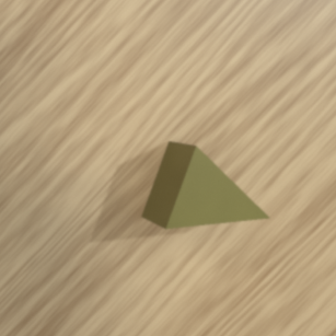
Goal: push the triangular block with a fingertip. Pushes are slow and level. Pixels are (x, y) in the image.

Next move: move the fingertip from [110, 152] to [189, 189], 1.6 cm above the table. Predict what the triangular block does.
It slides along with almost no turn.
